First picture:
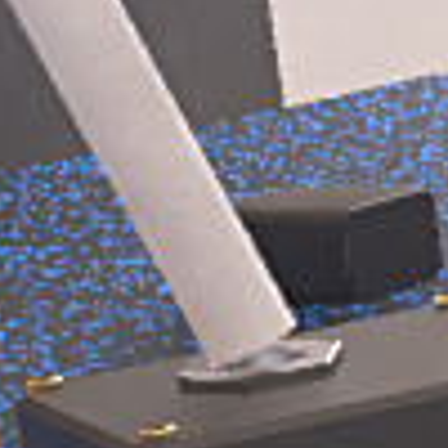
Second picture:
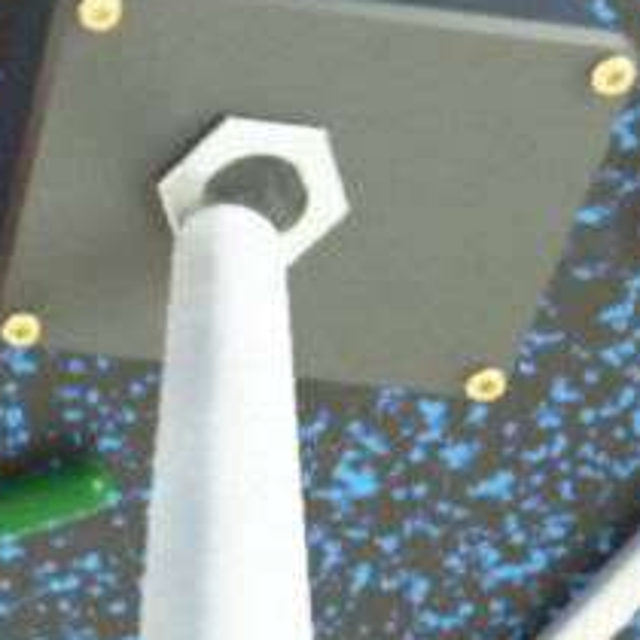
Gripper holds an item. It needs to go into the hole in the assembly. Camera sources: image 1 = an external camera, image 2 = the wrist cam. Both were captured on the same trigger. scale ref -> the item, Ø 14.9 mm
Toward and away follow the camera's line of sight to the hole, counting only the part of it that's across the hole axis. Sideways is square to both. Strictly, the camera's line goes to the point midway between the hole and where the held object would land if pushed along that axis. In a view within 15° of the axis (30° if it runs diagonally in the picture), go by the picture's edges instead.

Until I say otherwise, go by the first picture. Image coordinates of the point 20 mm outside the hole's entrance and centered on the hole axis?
x=240, y=236
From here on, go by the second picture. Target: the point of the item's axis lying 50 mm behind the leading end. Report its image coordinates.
x=225, y=439
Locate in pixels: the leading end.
x=227, y=253
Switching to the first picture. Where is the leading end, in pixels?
x=254, y=344
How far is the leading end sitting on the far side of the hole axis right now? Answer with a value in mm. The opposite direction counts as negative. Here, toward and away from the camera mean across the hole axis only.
-8
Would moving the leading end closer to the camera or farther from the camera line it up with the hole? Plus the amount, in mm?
Farther, 8 mm
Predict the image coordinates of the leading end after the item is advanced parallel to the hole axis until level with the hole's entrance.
x=257, y=367
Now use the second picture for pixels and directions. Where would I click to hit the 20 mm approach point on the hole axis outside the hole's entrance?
x=299, y=284
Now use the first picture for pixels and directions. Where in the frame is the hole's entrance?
x=259, y=357
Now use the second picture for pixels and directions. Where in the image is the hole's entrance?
x=254, y=199
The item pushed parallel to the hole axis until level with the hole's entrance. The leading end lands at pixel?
x=220, y=238
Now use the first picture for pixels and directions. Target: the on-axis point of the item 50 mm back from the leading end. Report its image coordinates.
x=97, y=61
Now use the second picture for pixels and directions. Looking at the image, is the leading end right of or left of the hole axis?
Left
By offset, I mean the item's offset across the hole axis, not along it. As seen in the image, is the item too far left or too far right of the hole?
Too far left
